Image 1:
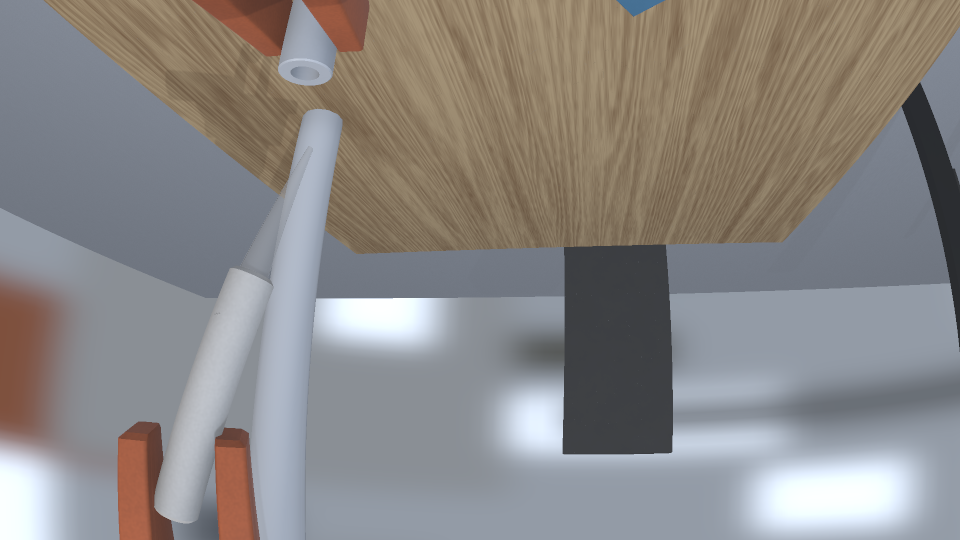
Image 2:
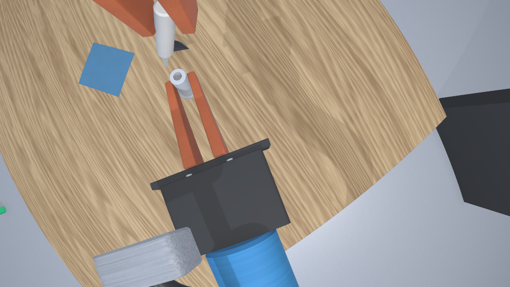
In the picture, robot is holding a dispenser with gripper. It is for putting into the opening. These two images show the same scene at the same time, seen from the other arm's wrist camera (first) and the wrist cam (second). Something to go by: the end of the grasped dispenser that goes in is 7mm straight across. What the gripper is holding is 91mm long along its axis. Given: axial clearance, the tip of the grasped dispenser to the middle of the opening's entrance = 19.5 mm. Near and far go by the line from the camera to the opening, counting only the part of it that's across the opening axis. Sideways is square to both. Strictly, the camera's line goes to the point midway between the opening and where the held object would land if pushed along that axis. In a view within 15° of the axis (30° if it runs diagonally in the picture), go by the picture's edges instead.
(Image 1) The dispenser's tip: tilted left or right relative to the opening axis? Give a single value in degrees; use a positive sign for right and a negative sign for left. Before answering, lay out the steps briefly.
Tip at (310, 147)
50 mm back along its center line: (226, 342)
If it were straight, that would be at (293, 357)
The difference has a component of 66.7 px left
At about 4.34 px/mm, that's 66.7 / 4.34 = 15.4 mm
Its tail end leans asin(15.4 / 50) = 18° that way, so its tip points right
Final answer: 18
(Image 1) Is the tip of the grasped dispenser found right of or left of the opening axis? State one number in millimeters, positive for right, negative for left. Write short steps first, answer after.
Tip at (310, 147), opening at (304, 73)
Gap along the axis ≈ 19.5 mm
Pushed straight in, it lands at (321, 77)
Its miss has a component of 16.8 px right
Scale that way ≈ 3.85 px/mm
Offset = 16.8 / 3.85 = 4.4 mm
Final answer: 4.4
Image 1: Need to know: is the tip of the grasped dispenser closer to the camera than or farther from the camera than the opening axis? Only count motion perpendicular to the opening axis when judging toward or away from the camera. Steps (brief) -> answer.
Image 1: tip at (310, 147), opening at (304, 73)
Image 2: tip at (165, 66), opening at (177, 76)
Let g be the gap along the axis, d the offset away from image 1's camera, and s the offset to the right in image 1
s ≈ 4.4 mm
In image 1 it looks 17.7 mm out along the axis: 0.88 g + 0.47 d - 0.01 s = 17.7
In image 2 it looks -2.8 mm across the axis (right is positive): 0.62 d - 0.79 s = -2.8
Solving: g = 19.6 mm, d = 1.1 mm
Final answer: farther
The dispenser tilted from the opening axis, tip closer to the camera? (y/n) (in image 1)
no
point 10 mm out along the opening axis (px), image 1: (298, 108)
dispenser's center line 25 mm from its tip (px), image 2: (165, 55)
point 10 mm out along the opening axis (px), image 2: (174, 71)
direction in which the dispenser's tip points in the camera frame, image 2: [-0.31, 0.02, 0.95]
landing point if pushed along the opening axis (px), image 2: (172, 75)
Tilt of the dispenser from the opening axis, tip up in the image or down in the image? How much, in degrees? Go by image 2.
5° up
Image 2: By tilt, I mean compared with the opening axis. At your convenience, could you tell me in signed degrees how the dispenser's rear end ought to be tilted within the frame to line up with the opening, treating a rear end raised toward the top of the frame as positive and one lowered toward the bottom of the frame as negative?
+5°
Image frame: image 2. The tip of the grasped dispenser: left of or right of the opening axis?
left
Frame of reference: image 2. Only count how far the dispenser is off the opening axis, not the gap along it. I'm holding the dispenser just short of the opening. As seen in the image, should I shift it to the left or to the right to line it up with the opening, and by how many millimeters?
To the right, 4.4 mm
